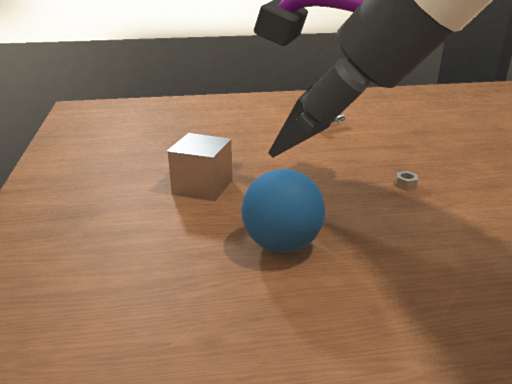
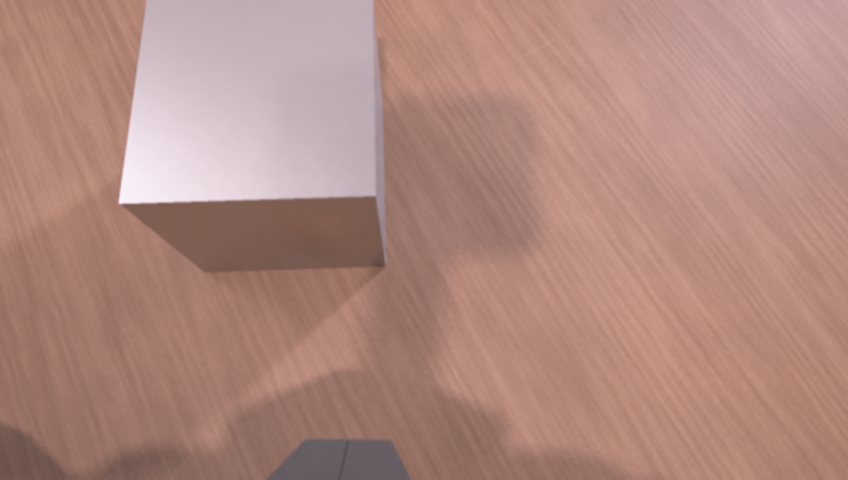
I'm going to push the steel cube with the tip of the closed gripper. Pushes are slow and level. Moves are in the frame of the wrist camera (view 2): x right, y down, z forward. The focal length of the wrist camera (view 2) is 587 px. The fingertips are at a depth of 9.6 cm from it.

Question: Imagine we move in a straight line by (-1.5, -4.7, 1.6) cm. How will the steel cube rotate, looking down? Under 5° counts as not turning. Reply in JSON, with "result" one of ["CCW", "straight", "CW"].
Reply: {"result": "straight"}

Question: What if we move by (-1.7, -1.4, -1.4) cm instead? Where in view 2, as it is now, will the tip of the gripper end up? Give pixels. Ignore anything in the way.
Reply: (218, 384)

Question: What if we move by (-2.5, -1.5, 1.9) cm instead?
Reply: (235, 340)

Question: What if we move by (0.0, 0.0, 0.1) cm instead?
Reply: (350, 449)
